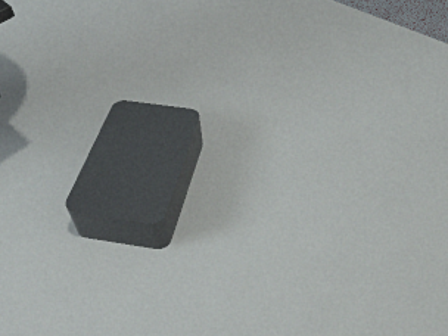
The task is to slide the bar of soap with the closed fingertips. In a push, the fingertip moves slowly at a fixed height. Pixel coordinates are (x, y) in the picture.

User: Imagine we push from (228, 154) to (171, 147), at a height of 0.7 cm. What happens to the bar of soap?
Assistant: It slides, and turns counterclockwise by about 25° (seen from above).
